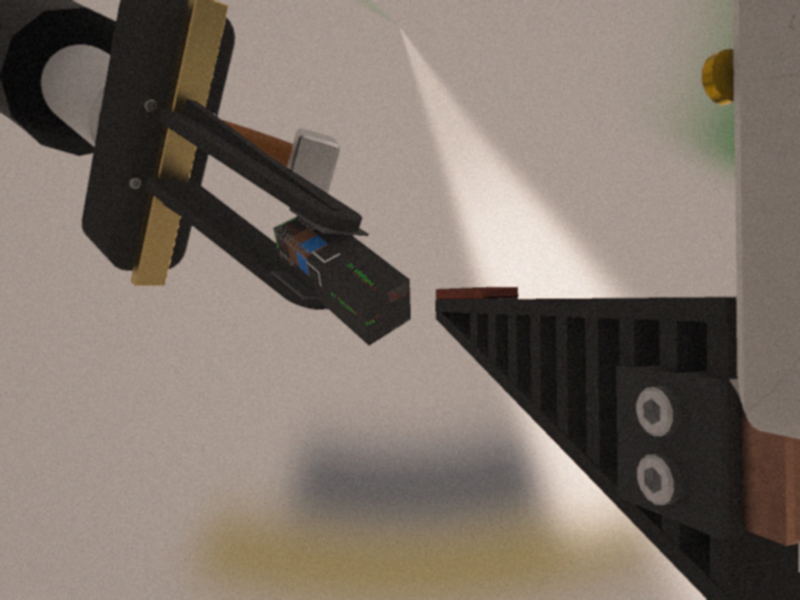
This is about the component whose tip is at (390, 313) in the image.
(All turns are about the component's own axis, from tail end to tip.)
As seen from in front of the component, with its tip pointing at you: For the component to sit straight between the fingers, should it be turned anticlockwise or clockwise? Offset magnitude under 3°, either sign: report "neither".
Clockwise

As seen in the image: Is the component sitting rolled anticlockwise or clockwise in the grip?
Anticlockwise
